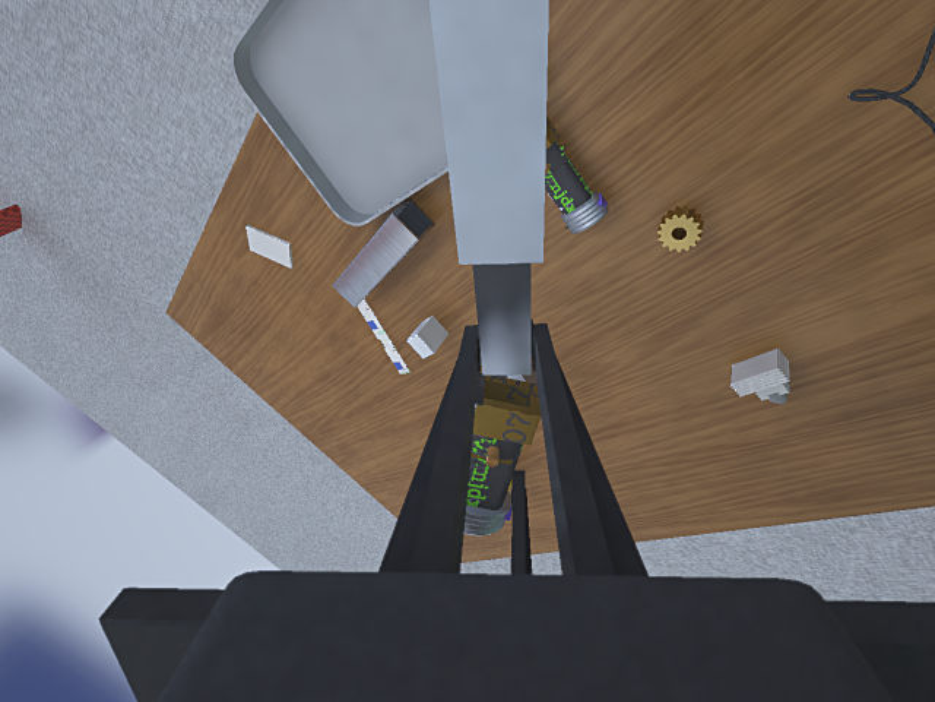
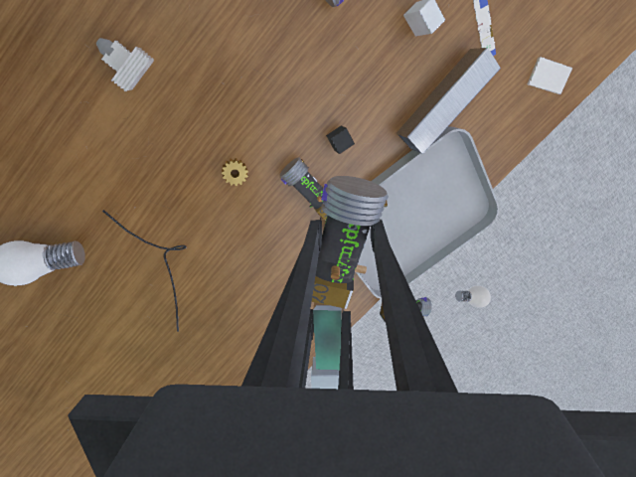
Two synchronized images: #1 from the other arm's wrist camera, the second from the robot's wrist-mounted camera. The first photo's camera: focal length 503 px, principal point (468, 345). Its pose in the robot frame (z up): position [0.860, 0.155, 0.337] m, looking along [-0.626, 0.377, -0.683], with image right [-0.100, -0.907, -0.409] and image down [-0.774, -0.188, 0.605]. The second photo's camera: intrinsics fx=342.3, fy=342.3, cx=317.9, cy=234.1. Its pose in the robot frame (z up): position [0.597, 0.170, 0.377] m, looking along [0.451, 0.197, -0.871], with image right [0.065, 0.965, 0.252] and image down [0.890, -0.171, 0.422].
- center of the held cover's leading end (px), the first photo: (507, 393)
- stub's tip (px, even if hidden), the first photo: (507, 367)
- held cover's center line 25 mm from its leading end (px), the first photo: (493, 440)
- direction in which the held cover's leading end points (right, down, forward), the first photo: [0.18, -0.82, -0.54]
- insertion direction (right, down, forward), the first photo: [-0.08, -0.73, -0.68]
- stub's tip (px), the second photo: (327, 302)
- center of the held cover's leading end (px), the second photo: (326, 293)
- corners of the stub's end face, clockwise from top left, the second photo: (317, 298), (338, 299), (338, 305), (316, 305)
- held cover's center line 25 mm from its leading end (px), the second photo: (336, 262)
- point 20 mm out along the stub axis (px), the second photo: (326, 274)
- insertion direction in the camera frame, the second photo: [0.04, 0.92, 0.39]
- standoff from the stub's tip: 9.5 mm
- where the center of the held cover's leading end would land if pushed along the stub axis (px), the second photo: (327, 306)
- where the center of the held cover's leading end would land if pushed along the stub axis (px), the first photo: (506, 376)
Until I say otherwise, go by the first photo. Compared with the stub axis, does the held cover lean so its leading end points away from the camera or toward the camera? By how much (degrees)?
away, 10°
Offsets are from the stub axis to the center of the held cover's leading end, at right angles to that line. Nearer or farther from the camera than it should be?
nearer
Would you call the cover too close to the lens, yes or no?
Yes
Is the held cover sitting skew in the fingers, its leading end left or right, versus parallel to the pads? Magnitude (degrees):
right, 14°
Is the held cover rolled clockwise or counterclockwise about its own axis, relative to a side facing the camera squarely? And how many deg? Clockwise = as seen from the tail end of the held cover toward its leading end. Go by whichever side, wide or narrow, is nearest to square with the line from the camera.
clockwise, 9°
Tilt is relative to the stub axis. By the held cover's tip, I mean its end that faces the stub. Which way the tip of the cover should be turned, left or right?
It should be turned to the left.
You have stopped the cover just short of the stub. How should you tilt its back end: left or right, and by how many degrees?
Right, 15°
